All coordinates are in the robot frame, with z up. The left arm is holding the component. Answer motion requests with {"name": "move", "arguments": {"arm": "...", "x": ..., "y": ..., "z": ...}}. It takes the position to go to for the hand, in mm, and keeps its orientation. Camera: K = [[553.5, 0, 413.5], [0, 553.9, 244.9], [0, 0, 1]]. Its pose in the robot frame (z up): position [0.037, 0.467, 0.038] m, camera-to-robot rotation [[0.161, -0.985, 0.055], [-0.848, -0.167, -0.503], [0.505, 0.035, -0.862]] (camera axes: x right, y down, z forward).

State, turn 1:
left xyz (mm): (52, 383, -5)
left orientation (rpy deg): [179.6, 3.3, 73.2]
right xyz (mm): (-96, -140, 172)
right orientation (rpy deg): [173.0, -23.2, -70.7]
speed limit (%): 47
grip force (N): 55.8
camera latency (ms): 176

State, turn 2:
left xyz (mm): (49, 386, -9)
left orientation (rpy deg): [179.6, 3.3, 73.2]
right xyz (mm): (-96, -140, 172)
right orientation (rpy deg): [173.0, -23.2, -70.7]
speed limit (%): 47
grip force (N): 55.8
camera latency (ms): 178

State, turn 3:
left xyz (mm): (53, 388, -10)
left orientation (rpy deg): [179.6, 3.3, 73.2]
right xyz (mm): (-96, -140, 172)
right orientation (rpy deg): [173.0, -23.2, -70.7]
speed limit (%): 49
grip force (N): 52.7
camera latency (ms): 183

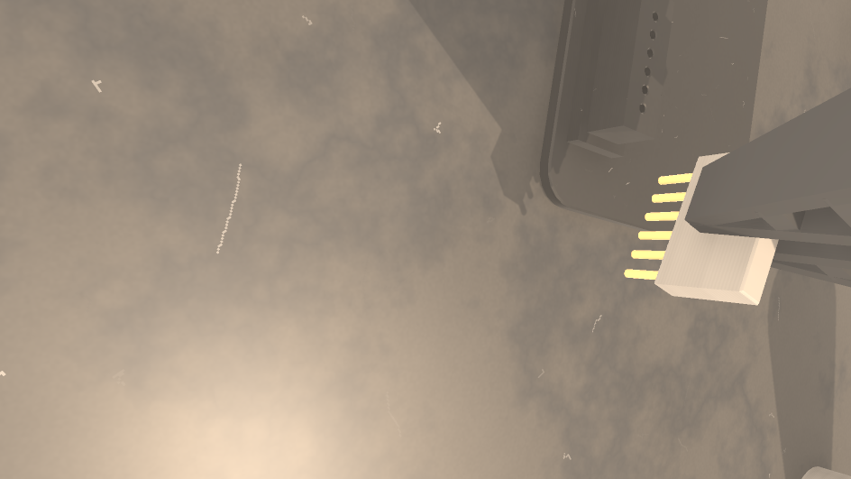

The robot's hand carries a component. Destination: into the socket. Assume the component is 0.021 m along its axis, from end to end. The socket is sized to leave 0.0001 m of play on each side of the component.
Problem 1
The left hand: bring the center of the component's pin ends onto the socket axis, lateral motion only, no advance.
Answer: {"name": "move", "arguments": {"arm": "left", "x": 84, "y": 384, "z": -10}}
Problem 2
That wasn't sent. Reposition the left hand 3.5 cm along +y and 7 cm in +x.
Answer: {"name": "move", "arguments": {"arm": "left", "x": 123, "y": 423, "z": -10}}
